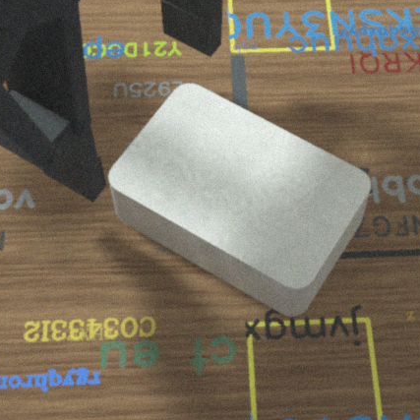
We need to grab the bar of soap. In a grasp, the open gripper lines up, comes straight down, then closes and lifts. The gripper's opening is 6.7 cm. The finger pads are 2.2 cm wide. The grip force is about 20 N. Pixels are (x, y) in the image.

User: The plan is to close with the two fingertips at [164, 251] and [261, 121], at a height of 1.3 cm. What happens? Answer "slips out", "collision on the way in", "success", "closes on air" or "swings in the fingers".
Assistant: success
